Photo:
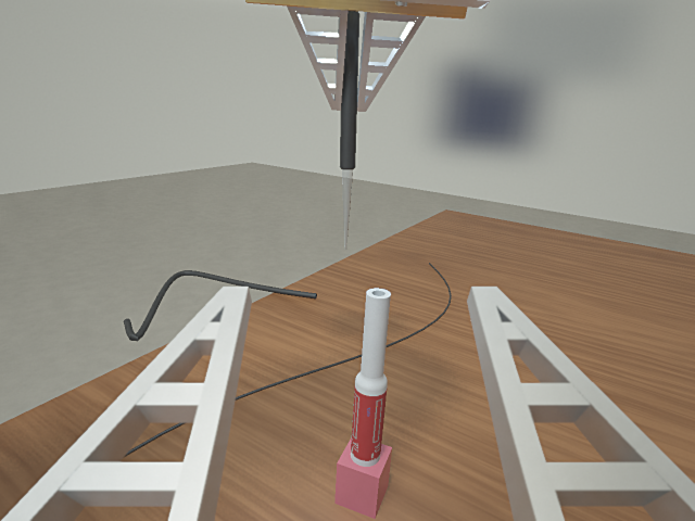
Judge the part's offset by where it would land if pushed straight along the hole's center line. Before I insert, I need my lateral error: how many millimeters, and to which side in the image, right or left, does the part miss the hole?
18.3 mm, left
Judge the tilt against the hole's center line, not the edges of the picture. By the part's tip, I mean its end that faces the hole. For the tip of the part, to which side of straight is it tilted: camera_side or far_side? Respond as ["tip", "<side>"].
["tip", "camera_side"]
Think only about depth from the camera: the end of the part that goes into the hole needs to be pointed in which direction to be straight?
Away from the camera
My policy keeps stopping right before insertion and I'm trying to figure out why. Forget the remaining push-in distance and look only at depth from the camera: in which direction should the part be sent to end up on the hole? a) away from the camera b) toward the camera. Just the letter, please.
b
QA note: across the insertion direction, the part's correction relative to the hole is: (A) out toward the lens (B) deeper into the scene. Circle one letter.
A
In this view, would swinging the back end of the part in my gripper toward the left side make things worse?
Yes
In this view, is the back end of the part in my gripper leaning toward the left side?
Yes
